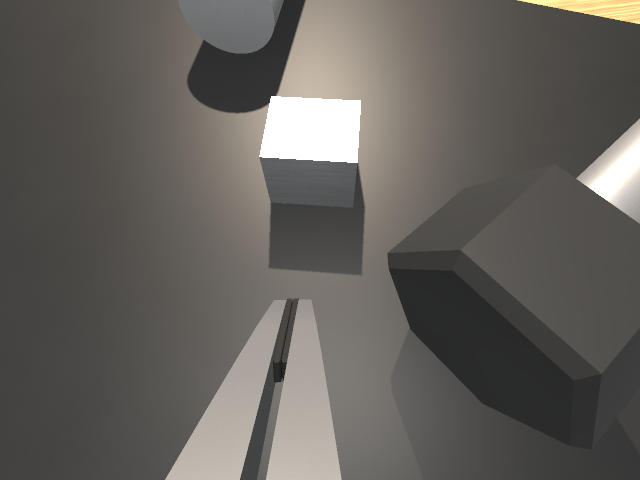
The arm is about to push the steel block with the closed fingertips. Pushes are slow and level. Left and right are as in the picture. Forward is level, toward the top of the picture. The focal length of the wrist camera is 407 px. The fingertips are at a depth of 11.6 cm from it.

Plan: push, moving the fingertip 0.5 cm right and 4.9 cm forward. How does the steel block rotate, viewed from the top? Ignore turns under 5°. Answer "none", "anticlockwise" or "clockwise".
none
